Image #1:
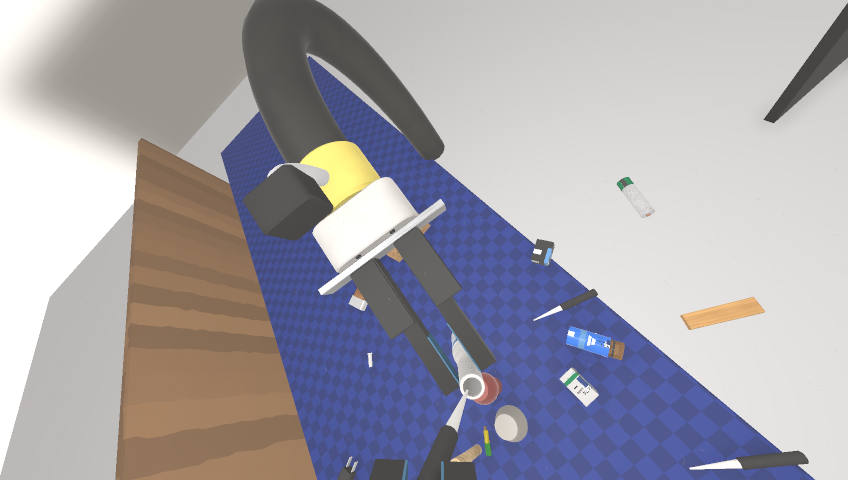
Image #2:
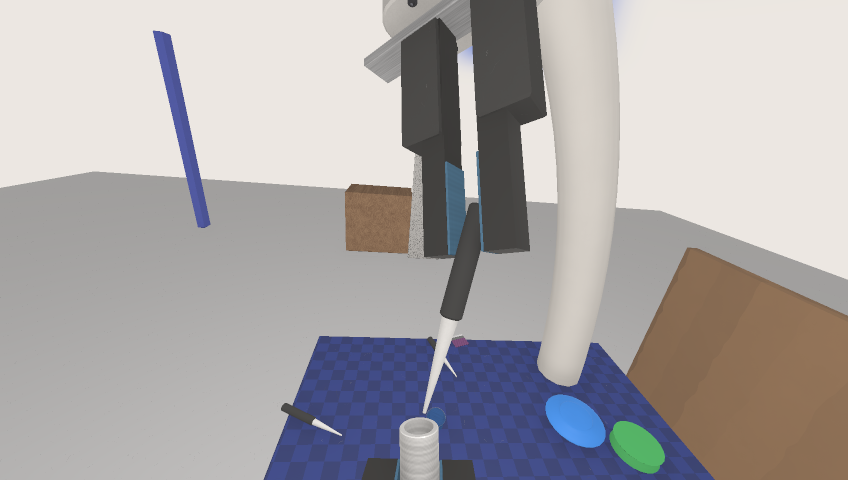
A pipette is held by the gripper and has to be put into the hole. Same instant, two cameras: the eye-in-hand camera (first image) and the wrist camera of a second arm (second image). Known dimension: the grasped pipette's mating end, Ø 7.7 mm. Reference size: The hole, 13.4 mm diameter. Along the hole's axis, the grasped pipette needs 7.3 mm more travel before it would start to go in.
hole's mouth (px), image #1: (472, 387)
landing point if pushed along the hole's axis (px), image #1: (466, 385)

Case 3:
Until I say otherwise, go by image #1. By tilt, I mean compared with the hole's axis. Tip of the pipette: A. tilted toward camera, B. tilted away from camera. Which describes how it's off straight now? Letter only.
A

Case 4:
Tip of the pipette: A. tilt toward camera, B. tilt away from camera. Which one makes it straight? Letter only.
B
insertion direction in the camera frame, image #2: [0.02, 0.99, -0.12]
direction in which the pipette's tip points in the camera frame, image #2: [-0.26, 0.96, -0.01]

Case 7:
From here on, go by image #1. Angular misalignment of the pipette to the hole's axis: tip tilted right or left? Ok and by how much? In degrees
right, 18°

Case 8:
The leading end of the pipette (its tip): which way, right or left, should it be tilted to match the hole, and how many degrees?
Left, 18°
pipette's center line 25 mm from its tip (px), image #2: (439, 358)
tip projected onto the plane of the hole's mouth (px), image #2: (424, 430)
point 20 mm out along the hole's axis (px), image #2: (418, 380)
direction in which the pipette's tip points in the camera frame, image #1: [0.36, -0.05, 0.93]
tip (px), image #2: (424, 412)

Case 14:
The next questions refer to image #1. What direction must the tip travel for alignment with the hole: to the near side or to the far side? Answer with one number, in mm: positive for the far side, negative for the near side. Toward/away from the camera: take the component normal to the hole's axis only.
1.6
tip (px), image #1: (467, 390)
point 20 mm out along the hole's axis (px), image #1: (475, 401)
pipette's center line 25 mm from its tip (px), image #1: (458, 412)
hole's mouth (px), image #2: (418, 426)

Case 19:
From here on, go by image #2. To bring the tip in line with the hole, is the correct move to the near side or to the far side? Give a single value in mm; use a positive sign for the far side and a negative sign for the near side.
3.2

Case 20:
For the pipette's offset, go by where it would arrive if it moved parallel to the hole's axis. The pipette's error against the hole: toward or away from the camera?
Toward

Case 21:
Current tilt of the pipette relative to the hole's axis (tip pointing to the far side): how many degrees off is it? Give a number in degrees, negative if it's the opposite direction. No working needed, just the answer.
7

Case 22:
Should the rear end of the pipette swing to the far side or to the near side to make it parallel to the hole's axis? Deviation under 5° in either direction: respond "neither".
far side
